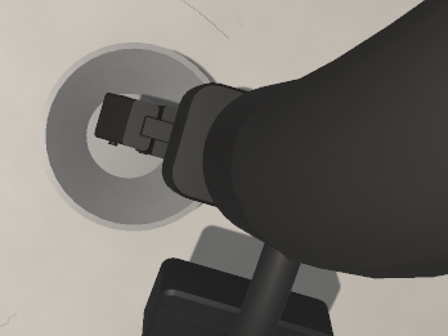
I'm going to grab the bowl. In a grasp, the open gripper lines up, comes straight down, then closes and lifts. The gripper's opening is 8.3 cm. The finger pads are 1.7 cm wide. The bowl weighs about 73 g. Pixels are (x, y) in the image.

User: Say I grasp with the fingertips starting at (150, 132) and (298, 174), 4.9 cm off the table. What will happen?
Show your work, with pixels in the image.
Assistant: Way in: clear.
Between the pads: nothing. They close 0.7 cm short of it.
Answer: The fingers miss it, and close on air.
